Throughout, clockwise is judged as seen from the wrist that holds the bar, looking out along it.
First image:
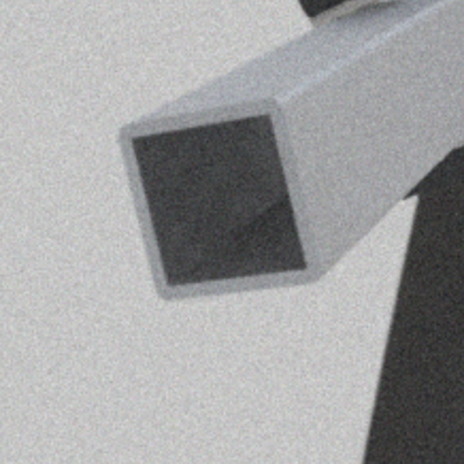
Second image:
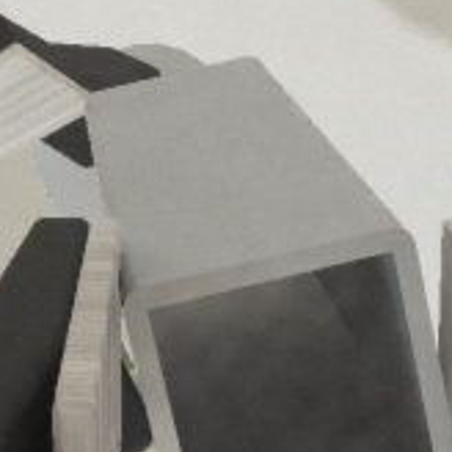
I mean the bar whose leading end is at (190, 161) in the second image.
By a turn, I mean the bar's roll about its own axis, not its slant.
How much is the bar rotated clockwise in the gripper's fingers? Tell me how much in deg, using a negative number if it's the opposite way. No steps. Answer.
-13
